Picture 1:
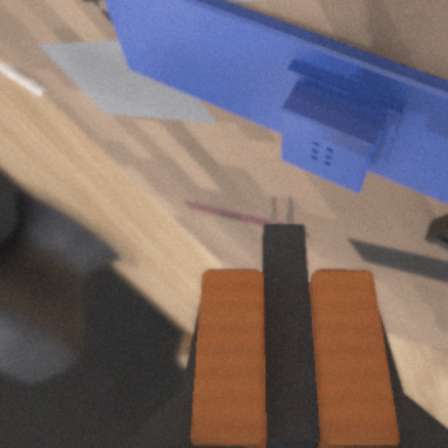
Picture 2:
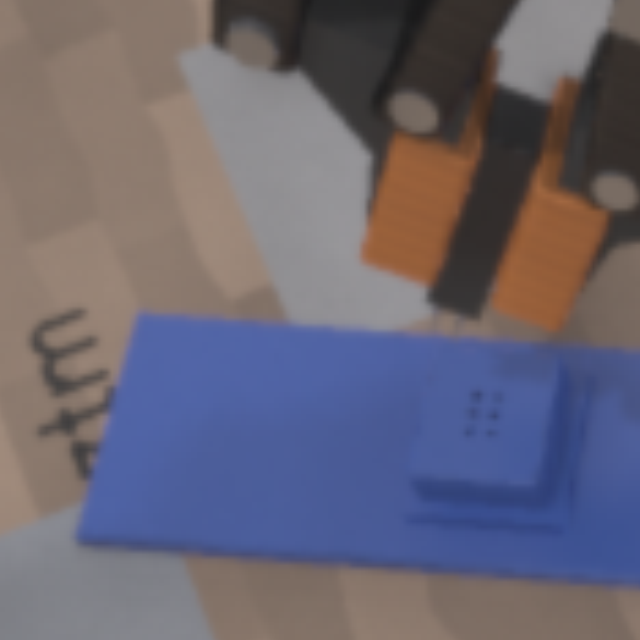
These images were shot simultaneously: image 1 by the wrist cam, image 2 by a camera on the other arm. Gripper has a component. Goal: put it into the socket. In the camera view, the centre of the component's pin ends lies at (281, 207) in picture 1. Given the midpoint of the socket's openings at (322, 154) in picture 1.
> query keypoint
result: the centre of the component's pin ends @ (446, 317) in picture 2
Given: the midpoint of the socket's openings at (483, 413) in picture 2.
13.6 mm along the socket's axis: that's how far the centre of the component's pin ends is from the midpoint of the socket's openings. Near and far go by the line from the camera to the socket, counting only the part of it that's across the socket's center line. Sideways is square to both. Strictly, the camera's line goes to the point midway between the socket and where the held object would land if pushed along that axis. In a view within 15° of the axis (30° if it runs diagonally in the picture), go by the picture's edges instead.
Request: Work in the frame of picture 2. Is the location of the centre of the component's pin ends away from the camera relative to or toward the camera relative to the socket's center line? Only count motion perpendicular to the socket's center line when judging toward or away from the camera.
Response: away

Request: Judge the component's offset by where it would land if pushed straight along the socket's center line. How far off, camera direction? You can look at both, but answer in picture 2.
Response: 4.5 mm too far from the camera.

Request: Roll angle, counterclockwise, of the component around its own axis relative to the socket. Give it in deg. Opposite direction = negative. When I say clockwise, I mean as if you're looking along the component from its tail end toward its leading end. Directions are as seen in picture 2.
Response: +1

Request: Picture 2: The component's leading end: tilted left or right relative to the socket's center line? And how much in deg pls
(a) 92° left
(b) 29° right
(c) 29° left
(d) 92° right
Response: c

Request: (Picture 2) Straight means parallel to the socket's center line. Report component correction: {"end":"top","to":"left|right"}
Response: {"end":"top","to":"left"}

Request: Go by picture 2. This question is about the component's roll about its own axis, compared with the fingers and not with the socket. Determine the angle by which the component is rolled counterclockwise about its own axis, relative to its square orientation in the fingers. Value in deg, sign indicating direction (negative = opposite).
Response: 0

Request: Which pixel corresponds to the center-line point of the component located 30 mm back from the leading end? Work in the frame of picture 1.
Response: (290, 422)

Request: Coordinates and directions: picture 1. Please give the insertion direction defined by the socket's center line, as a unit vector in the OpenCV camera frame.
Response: [0.46, -0.74, 0.49]

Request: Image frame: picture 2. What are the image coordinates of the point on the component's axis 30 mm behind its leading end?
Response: (511, 138)

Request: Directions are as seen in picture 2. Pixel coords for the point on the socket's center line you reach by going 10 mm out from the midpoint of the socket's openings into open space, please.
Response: (461, 368)

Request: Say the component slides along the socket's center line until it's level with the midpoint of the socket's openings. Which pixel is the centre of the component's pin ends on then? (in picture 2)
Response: (478, 381)

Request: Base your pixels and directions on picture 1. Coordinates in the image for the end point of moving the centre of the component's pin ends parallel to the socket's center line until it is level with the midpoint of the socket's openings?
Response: (315, 138)

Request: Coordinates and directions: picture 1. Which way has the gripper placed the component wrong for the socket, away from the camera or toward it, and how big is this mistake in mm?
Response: Toward the camera, 4.2 mm.

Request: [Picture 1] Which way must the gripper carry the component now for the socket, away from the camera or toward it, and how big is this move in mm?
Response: Away from the camera, 4.2 mm.

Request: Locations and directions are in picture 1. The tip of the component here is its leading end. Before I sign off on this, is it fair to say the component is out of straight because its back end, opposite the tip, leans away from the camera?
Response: No

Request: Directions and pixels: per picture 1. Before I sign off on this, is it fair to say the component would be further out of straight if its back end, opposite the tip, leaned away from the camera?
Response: No
